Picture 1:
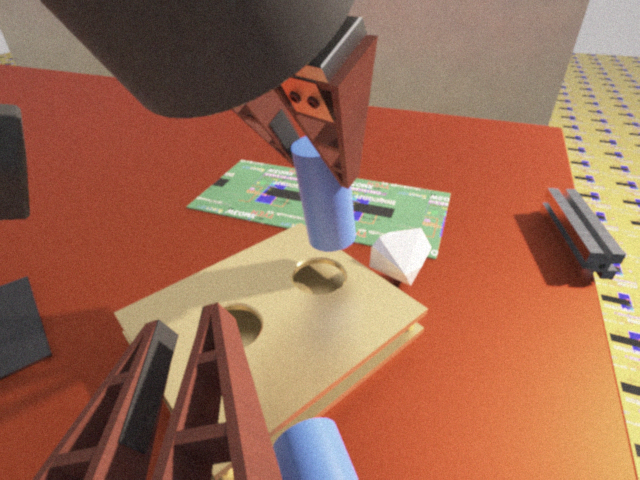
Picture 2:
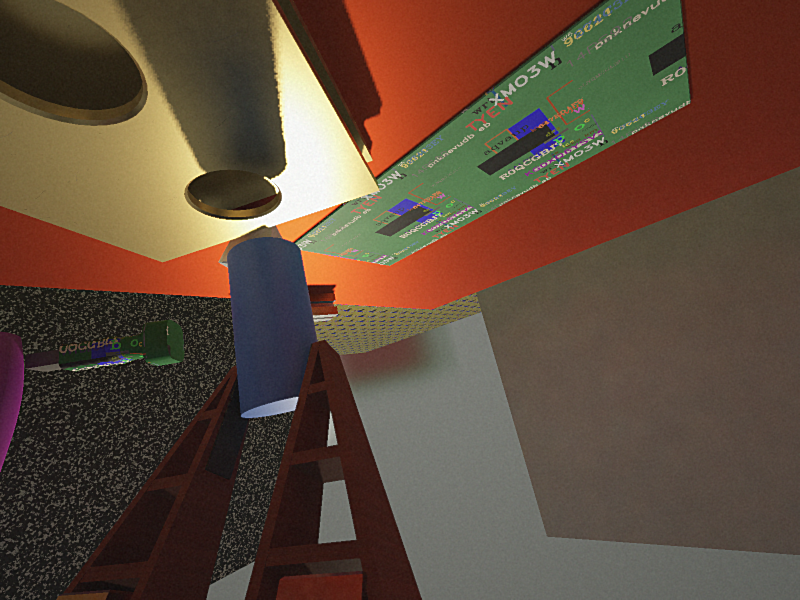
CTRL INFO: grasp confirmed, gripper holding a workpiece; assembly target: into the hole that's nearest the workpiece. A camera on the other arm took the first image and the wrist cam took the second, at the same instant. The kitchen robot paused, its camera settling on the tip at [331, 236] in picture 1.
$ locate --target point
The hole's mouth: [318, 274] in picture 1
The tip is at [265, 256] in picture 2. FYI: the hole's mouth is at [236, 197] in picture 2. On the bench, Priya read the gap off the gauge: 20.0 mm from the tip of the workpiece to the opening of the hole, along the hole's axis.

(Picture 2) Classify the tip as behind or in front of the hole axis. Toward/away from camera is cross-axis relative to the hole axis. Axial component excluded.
Behind
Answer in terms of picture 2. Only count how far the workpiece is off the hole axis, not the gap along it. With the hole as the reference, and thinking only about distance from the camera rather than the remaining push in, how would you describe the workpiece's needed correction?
Closer to the camera
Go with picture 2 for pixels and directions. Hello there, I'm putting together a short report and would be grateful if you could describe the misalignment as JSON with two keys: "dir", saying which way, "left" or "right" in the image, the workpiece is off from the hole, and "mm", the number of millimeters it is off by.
{"dir": "right", "mm": 7.8}
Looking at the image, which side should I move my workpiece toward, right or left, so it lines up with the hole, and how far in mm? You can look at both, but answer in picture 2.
Left, 7.8 mm
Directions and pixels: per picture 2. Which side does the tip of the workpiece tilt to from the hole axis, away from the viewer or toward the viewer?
Away
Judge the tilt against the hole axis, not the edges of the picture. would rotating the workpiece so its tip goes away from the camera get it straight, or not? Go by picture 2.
no
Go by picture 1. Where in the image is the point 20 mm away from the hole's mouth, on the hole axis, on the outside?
[318, 246]
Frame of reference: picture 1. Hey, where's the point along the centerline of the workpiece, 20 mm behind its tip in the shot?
[327, 206]
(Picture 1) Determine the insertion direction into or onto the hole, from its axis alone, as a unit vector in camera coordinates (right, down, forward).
[0.01, 0.80, 0.60]
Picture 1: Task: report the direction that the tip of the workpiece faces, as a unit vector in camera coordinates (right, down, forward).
[0.13, 0.79, 0.60]
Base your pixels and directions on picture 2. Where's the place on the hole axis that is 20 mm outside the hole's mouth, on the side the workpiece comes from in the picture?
[241, 248]
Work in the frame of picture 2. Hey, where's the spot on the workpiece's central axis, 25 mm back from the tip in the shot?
[274, 318]
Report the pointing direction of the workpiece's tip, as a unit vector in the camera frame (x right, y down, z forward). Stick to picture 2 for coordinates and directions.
[-0.26, -0.89, 0.37]
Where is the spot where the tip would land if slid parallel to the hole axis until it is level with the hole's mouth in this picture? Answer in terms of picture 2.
[259, 210]
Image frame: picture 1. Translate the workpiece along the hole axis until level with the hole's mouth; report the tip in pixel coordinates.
[331, 264]
